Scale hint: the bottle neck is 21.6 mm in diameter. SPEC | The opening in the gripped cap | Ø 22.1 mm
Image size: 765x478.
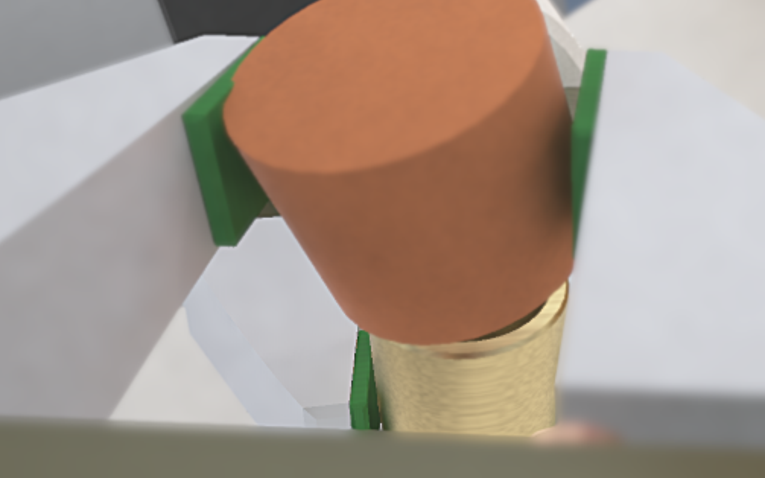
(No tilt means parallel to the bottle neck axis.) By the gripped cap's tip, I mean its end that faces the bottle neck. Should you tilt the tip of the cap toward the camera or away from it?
toward
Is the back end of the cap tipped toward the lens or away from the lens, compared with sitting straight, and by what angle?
Toward the lens, 10°
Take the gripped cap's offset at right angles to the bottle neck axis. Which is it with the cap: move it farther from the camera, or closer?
Move it farther from the camera, 5.3 mm.
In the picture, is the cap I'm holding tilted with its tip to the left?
No
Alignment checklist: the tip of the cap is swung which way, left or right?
right
